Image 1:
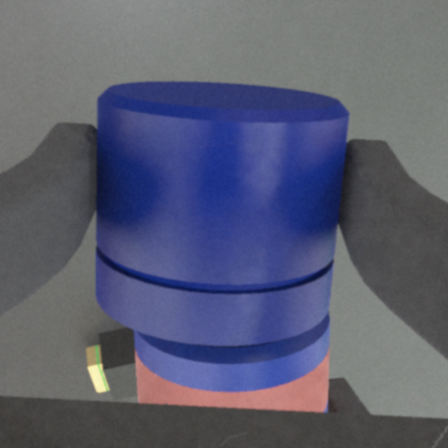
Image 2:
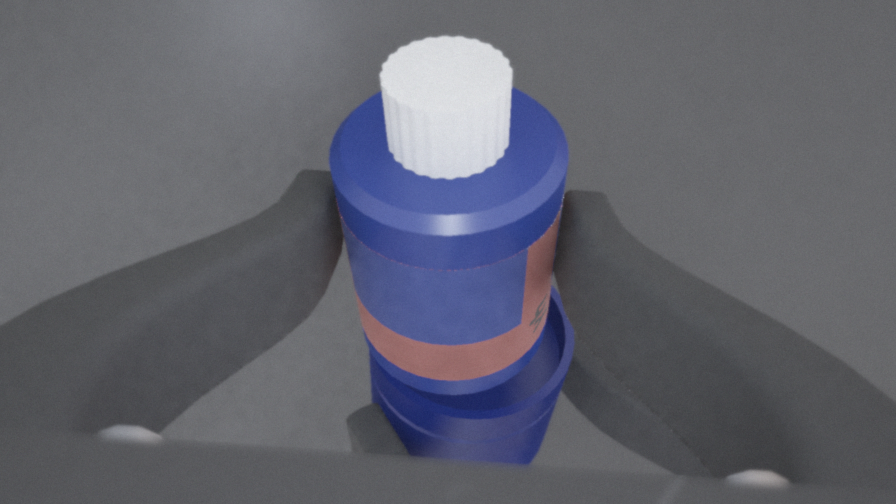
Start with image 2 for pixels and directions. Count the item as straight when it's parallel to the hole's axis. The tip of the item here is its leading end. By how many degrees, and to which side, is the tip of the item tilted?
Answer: 4.6° to the right

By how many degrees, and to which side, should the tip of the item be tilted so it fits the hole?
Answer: 4.6° to the left

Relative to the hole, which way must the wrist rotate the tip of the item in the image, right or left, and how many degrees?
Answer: Left, 4.6 degrees

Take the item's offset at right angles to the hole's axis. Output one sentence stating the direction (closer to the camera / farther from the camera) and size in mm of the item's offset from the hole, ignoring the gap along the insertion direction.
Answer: The item is 1 mm closer to the camera.

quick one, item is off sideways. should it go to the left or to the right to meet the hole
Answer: to the right

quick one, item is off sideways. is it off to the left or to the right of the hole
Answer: to the left

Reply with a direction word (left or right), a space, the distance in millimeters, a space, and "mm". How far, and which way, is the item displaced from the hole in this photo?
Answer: left 4 mm
